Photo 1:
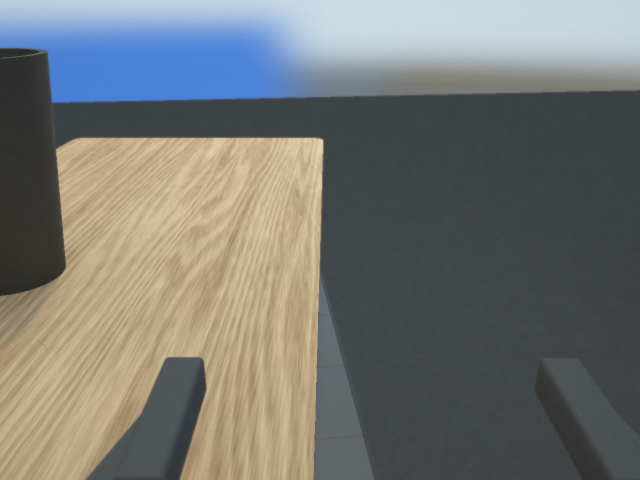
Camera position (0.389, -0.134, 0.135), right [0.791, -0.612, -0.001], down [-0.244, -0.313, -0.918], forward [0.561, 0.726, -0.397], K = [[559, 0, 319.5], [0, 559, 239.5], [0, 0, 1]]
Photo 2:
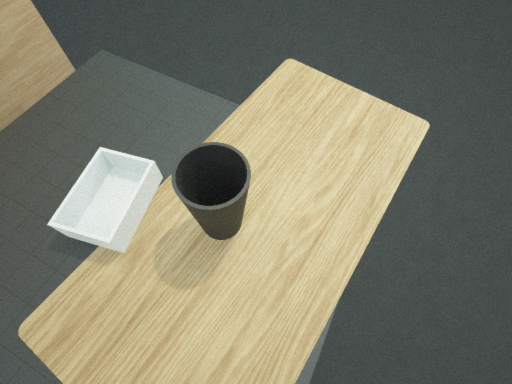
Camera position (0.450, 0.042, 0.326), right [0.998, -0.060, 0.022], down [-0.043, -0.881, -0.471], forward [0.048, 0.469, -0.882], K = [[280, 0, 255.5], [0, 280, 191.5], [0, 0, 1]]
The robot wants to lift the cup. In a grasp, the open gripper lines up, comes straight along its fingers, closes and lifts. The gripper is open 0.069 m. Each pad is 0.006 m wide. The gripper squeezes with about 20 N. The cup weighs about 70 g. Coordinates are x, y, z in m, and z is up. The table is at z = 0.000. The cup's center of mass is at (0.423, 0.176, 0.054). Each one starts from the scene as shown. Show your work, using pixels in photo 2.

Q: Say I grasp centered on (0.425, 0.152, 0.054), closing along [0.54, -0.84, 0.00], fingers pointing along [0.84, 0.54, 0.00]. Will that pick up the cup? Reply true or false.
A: Open fingertips: (201, 198) and (237, 249)
Their height above the table: 0.054 m
Way in: a finger hits the cup at (189, 203).
Answer: false

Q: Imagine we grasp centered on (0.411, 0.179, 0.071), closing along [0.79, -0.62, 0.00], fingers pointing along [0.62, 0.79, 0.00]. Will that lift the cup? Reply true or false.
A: Open fingertips: (178, 176) and (231, 210)
Their height above the table: 0.071 m
Way in: a finger hits the cup at (221, 221).
Answer: false

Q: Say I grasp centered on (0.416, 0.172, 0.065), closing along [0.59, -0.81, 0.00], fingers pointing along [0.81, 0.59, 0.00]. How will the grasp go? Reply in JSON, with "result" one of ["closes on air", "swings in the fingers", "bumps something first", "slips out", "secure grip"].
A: Open fingertips: (191, 178) and (229, 225)
Their height above the table: 0.065 m
Way in: clear.
The fingers overlap it by 0.023 m from their tips.
Width at the pads: 0.059 m
Once gripped, the pads press on it about 20° from head-on.
Weight: about 70 g
Center of mass: (217, 201)
The pads can hold that.
Answer: {"result": "secure grip"}

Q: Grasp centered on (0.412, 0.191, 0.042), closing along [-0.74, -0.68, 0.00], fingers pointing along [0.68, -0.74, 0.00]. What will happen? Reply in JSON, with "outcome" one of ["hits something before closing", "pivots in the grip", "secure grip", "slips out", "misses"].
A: Open fingertips: (185, 215) and (230, 177)
Their height above the table: 0.042 m
Way in: a finger hits the tray at (109, 149).
Answer: {"outcome": "hits something before closing"}
